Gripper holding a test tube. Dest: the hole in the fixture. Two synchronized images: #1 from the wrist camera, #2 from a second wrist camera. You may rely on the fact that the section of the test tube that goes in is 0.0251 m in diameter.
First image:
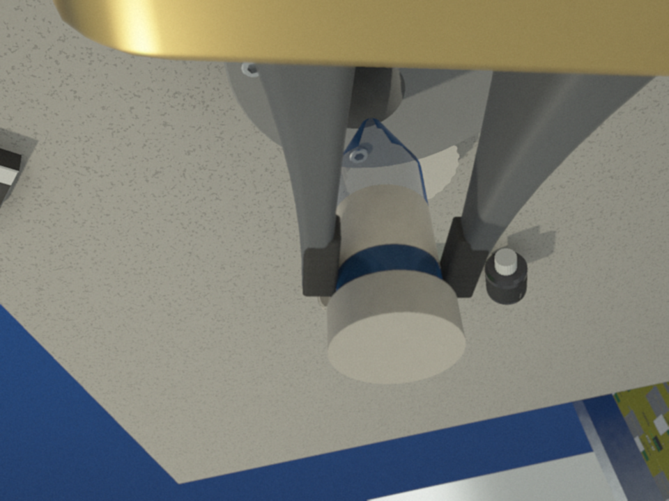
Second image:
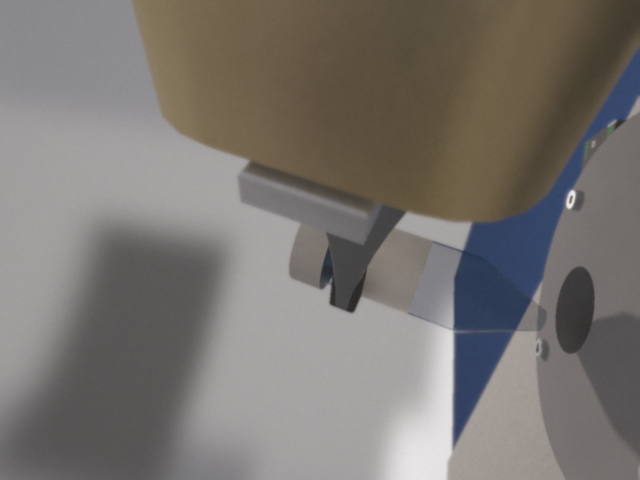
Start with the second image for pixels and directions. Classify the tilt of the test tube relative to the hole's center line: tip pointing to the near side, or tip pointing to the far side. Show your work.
If it were straight, the test tube would be seen about 71° from end-on
It's seen about 74° from end-on
Its rear end leans 74 - 71 = 3° to the far side, so its tip points to the near side
Answer: Near side

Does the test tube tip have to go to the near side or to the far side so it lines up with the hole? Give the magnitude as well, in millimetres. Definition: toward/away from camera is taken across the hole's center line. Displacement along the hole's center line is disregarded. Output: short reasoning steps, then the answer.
The second image: tip at (542, 320), hole at (573, 309)
The first image: tip at (371, 126), hole at (363, 96)
Let g be the gap along the axis, d the offset away from the second image's camera, and s the offset downward in the second image
s ≈ 5.0 mm
In the second image it looks 7.6 mm out along the axis: 0.93 g + 0.37 d - 0.01 s = 7.6
In the first image it looks -0.7 mm across the axis (right is positive): -0.83 d + 0.55 s = -0.7
Solving: g = 6.6 mm, d = 4.2 mm
Answer: Near side, 4.2 mm

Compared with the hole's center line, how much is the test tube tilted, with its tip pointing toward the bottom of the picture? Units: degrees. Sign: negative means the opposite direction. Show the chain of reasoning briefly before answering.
Tip at (542, 320)
50 mm back along its center line: (386, 265)
If it were straight, that would be at (379, 290)
The difference has a component of 26.1 px toward the top of the picture
At about 3.08 px/mm, that's 26.1 / 3.08 = 8.5 mm
Its rear end leans asin(8.5 / 50) = 10° that way, so its tip points toward the bottom of the picture
Answer: 10
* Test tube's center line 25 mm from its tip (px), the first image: (377, 183)
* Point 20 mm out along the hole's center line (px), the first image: (378, 142)
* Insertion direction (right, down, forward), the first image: [-0.19, -0.80, 0.58]
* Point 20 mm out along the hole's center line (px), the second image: (502, 296)
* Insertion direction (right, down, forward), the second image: [0.97, 0.17, -0.15]
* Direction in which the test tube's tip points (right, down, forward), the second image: [0.92, 0.33, -0.21]
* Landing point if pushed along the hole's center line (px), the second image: (565, 325)
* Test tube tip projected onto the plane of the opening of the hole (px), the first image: (366, 111)

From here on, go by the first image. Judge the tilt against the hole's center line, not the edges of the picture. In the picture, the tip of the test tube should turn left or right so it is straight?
left

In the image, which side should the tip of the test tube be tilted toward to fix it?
Left
